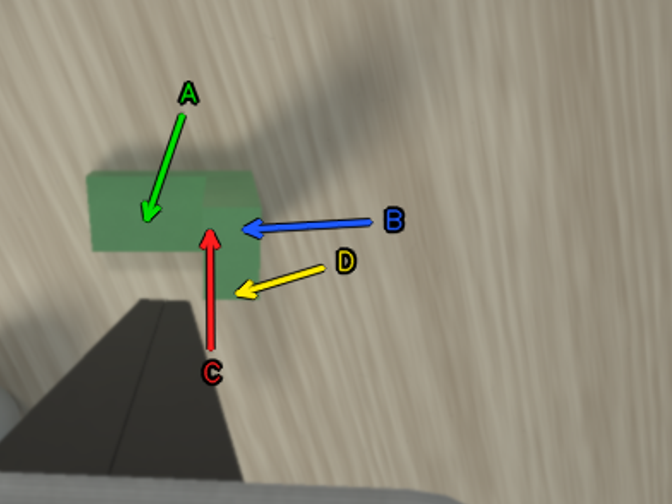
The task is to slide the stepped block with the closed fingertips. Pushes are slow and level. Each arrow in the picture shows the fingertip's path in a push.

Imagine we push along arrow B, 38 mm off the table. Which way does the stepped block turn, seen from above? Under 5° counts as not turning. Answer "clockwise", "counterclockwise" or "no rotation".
no rotation
